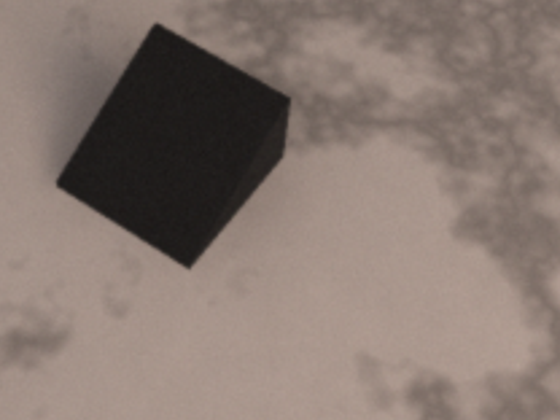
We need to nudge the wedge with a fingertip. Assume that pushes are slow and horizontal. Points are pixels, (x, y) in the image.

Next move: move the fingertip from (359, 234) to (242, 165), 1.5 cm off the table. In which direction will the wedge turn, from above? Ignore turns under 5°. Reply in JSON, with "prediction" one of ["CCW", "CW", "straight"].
{"prediction": "straight"}
